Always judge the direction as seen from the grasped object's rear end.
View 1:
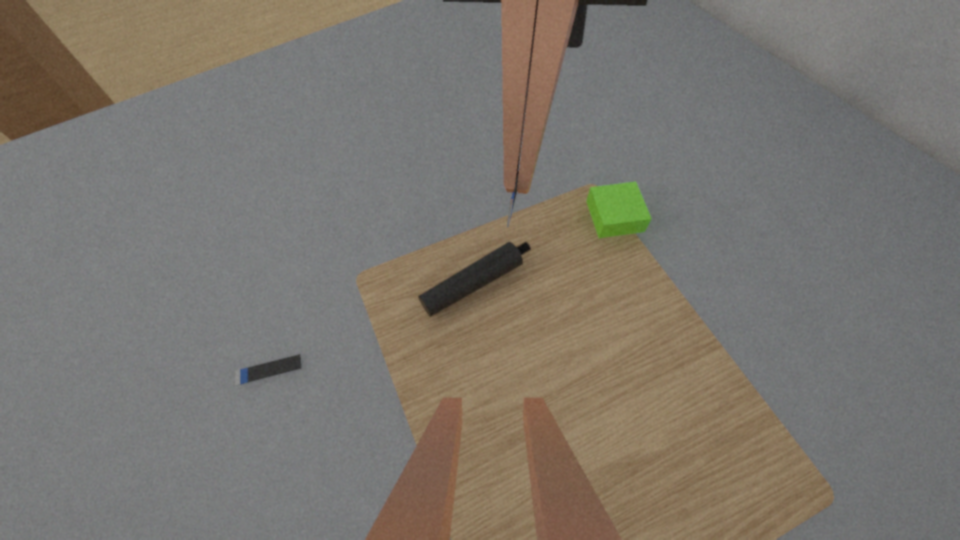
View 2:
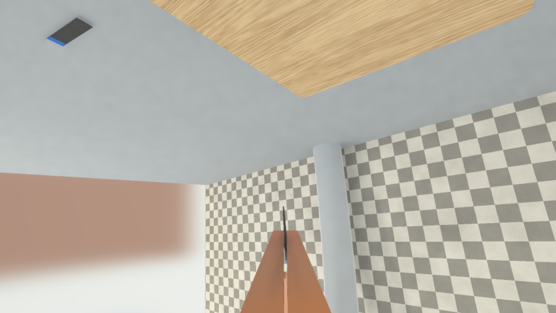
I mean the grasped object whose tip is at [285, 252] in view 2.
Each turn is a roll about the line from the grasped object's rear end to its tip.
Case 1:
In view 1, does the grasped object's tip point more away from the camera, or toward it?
Toward
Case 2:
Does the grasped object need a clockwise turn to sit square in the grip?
Yes
